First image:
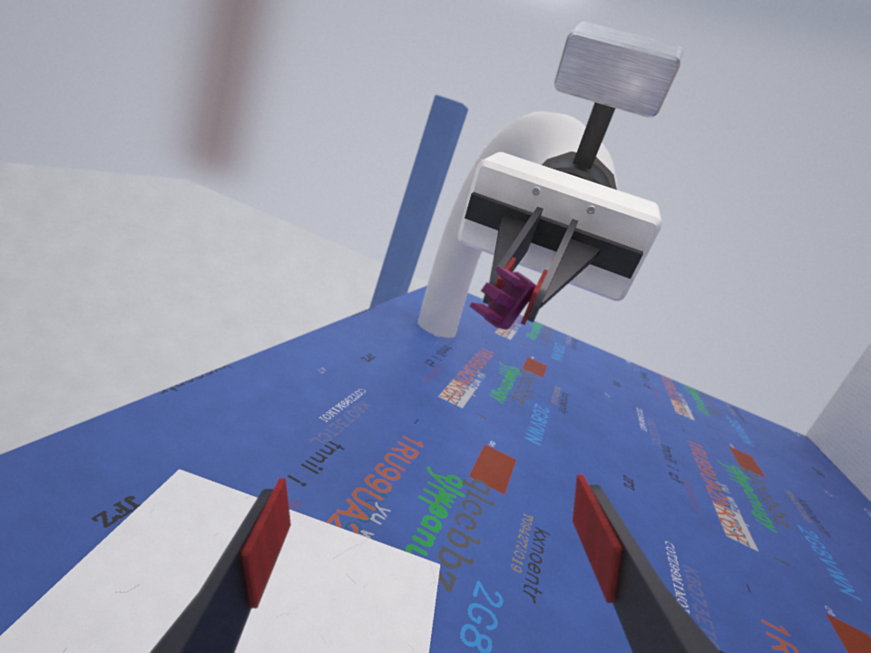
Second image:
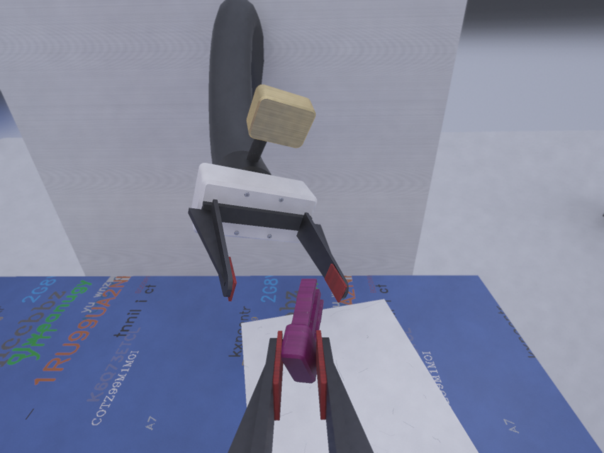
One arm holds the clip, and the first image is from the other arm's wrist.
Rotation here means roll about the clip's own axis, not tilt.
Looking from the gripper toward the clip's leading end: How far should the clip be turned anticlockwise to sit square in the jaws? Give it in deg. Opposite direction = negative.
-13.8
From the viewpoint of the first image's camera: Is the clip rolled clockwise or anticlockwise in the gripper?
Clockwise
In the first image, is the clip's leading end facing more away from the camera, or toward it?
Toward
